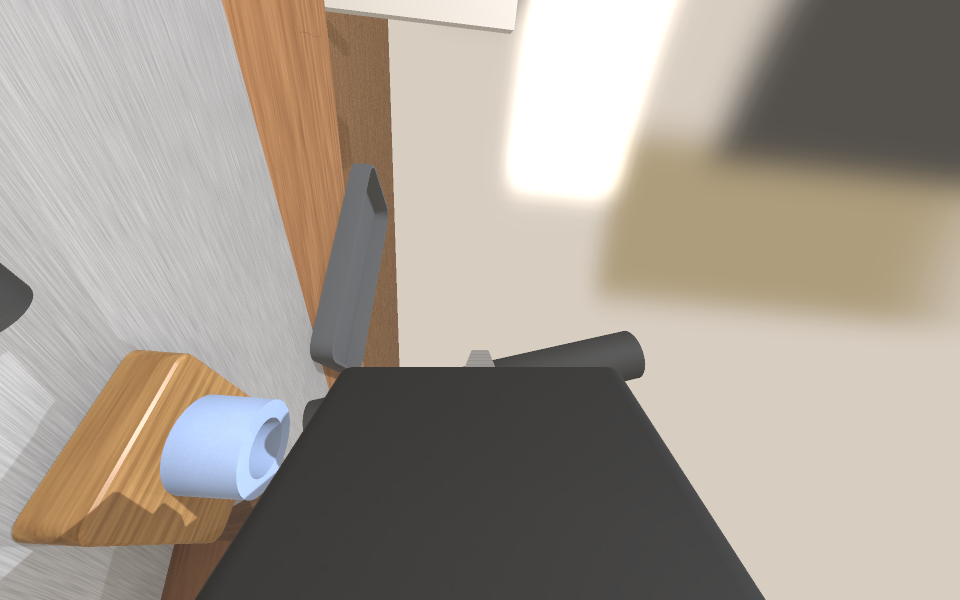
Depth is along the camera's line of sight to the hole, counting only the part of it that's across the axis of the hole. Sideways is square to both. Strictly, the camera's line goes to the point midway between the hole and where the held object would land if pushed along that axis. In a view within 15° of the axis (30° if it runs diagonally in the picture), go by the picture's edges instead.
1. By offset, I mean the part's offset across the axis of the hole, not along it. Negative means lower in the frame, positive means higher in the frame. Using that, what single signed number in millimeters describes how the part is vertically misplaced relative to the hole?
+9 mm
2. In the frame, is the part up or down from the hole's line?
It's up from the line in the frame.
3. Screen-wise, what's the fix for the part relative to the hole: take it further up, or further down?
Take it further down on the screen.
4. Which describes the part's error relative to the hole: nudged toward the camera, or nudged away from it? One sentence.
It's nudged away from the camera.
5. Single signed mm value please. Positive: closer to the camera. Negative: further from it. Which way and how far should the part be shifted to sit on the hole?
6
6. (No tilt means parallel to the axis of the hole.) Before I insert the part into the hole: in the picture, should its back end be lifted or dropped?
Dropped
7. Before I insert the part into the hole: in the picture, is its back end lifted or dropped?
Lifted
